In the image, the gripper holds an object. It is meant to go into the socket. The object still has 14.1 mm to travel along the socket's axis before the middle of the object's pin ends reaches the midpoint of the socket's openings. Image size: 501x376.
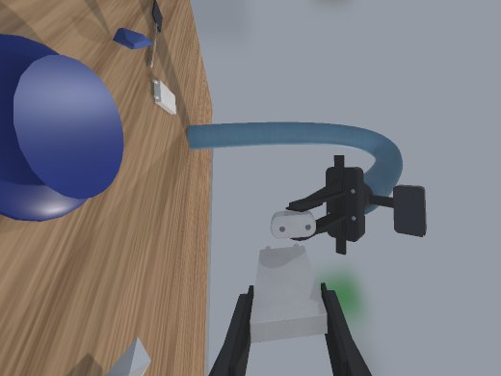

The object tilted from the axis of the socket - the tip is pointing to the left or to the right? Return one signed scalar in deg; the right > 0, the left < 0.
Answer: -3

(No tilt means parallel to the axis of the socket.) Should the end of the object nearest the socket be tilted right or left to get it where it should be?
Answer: right

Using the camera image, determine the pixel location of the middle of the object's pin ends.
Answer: x=282, y=247

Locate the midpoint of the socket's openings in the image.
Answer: x=295, y=228

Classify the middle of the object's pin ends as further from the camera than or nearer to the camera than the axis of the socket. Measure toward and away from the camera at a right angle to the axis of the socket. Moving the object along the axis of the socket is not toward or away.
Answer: Further

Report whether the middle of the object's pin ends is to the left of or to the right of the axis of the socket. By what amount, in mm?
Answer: Left, 11.5 mm

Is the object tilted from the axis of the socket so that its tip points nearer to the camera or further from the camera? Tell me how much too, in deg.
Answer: Further, 2°

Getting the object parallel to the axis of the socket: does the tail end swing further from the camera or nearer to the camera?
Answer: Further

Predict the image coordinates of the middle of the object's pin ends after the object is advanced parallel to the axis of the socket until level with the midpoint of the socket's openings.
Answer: x=282, y=239
